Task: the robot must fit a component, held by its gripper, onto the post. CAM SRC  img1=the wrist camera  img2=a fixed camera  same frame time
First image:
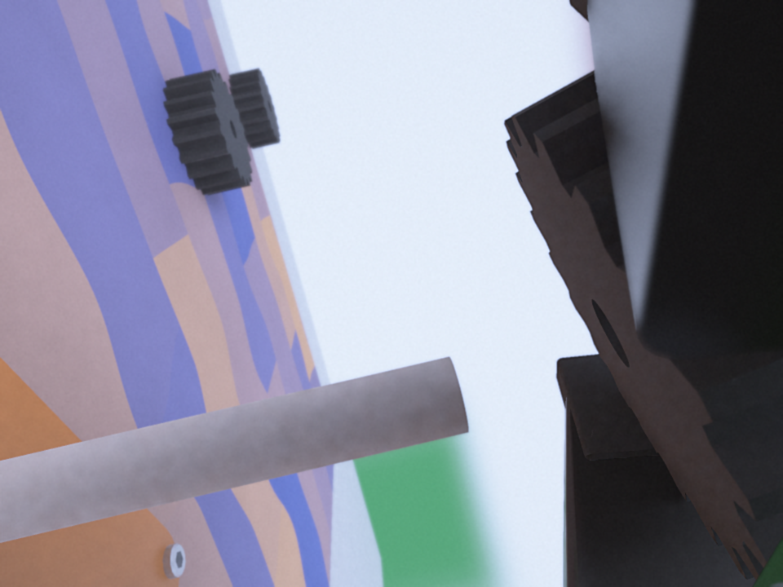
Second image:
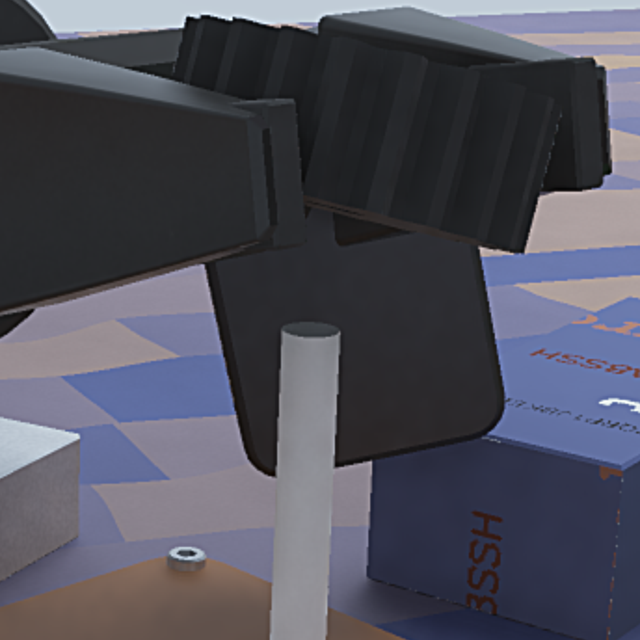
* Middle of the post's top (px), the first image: (458,393)
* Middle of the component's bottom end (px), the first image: (610,333)
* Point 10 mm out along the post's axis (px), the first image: (564,369)
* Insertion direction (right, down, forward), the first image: [-0.97, 0.23, -0.01]
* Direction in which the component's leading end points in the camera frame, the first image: [-0.88, 0.44, 0.20]
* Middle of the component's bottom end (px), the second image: (334,208)
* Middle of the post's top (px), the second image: (311,329)
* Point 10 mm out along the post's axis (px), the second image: (314,250)
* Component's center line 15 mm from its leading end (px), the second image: (366,85)
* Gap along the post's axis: 15.7 mm
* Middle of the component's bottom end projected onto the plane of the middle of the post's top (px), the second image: (328,335)
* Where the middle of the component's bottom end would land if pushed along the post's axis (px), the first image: (450,370)

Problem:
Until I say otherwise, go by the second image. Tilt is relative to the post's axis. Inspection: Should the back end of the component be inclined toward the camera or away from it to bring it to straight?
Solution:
The back end should be inclined 14° toward the camera.

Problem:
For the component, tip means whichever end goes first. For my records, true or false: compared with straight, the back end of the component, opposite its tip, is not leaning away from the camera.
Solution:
False

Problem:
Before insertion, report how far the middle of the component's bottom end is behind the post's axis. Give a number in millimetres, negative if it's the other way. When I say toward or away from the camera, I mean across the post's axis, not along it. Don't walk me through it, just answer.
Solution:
-2.1

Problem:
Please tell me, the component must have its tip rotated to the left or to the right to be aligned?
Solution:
To the right.
